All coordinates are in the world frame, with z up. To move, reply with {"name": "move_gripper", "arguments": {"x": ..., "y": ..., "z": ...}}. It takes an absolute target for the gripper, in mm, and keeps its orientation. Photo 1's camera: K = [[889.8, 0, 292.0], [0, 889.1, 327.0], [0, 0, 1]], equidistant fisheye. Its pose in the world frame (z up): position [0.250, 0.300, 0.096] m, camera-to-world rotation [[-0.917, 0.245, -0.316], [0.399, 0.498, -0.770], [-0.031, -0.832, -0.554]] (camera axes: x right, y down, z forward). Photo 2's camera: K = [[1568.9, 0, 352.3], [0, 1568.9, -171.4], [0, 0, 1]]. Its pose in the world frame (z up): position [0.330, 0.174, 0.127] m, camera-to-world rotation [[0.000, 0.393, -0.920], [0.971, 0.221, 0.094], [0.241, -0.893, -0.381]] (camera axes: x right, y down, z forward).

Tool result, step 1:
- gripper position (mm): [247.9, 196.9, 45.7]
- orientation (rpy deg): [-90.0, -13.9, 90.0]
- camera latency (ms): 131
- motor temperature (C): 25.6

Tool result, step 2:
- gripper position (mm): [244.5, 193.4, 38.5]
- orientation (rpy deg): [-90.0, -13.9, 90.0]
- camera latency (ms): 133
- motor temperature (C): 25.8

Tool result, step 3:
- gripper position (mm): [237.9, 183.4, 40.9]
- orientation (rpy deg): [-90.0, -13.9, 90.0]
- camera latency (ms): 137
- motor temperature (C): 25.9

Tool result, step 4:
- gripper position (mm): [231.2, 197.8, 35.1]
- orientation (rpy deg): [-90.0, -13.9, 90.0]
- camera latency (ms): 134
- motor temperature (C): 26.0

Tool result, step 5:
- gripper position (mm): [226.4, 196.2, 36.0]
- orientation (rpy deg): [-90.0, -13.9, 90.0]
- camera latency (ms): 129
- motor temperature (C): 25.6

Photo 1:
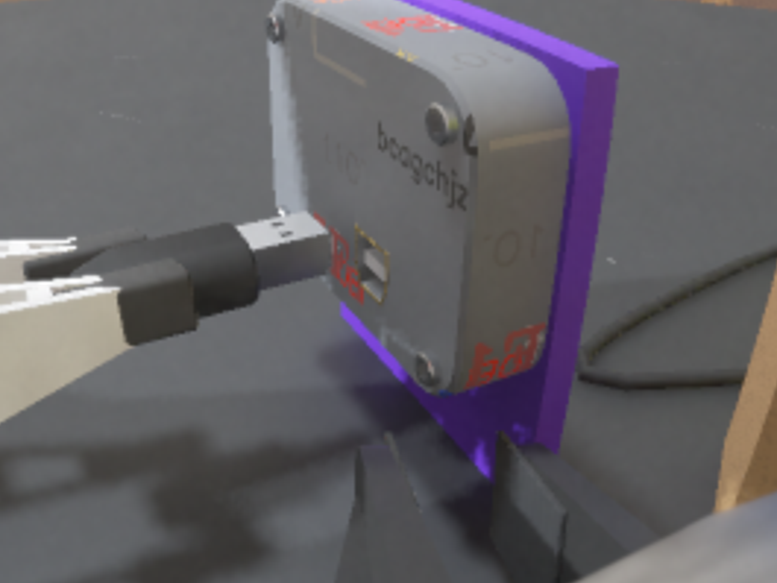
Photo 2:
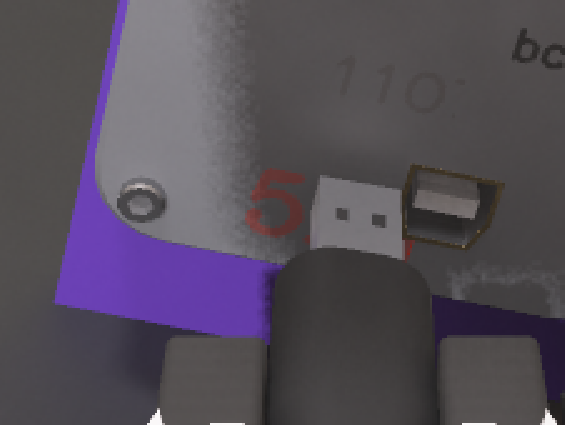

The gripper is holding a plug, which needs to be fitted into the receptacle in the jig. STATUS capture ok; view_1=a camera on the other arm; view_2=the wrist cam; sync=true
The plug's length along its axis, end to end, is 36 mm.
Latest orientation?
[-90.0, -13.9, 90.0]
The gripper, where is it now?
[226.4, 196.2, 36.0]
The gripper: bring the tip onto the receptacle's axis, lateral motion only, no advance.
{"name": "move_gripper", "arguments": {"x": 226.4, "y": 205.9, "z": 36.2}}
